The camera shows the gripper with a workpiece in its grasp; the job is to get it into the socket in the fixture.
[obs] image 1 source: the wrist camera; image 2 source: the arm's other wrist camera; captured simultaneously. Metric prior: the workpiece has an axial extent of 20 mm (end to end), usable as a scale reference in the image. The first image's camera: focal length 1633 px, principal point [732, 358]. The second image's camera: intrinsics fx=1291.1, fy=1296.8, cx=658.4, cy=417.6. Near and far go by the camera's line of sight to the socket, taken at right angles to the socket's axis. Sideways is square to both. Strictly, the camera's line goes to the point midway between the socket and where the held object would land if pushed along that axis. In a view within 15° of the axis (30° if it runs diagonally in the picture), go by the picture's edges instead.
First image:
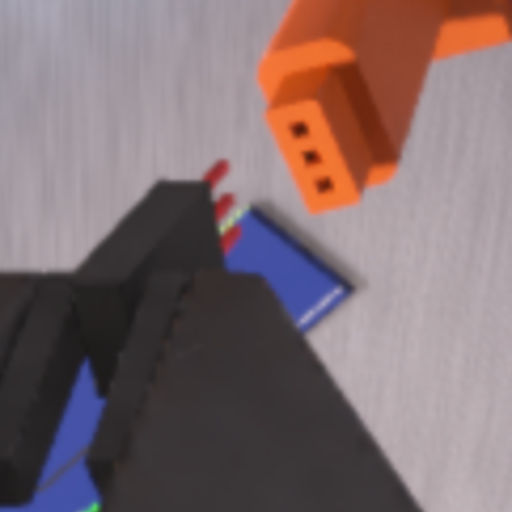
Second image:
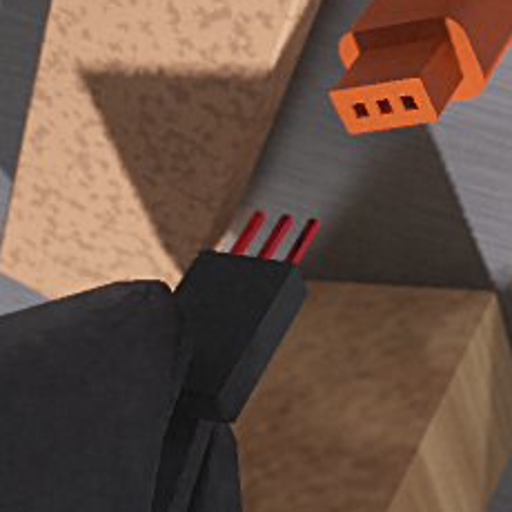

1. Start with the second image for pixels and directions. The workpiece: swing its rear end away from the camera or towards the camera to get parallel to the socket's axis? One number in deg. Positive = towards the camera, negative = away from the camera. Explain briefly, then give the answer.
If it were straight, the workpiece would be seen about 47° from end-on
It's seen about 54° from end-on
Its rear end leans 54 - 47 = 7° away from the camera, so its leading end points towards the camera
Answer: +7
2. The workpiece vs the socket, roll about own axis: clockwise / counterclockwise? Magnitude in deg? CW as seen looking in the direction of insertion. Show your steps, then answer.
Across its leading end, its midline runs from [256, 213] to [318, 222]
Matched to the socket, that would run from [260, 219] to [315, 215]
So it's rolled about 14° clockwise
Answer: clockwise, 14°
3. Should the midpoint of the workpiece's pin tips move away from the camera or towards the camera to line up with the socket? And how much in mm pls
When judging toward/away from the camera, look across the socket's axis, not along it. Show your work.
The second image: leading end at [287, 217], socket at [383, 106]
The first image: leading end at [230, 197], socket at [312, 158]
Let g be the gap along the axis, d the offset away from the second image's camera, and s the offset to the right in the second image
s ≈ -1.3 mm
In the second image it looks 12.4 mm out along the axis: 0.65 g + 0.76 d + 0.01 s = 12.4
In the first image it looks -4.2 mm across the axis (right is positive): -0.98 d - 0.21 s = -4.2
Solving: g = 13.8 mm, d = 4.6 mm
Answer: towards, 4.6 mm
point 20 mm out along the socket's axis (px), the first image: [258, 289]
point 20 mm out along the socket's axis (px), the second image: [289, 243]
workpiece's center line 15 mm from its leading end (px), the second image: [206, 351]
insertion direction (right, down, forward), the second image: [0.23, -0.70, 0.67]
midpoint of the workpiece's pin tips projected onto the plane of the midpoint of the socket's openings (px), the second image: [350, 128]
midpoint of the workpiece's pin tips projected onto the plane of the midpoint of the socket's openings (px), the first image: [270, 114]
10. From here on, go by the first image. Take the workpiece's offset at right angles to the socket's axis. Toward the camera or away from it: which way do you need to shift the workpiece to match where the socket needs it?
Away
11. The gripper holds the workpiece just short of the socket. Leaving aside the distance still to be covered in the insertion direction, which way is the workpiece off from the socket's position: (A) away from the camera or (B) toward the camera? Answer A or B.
B
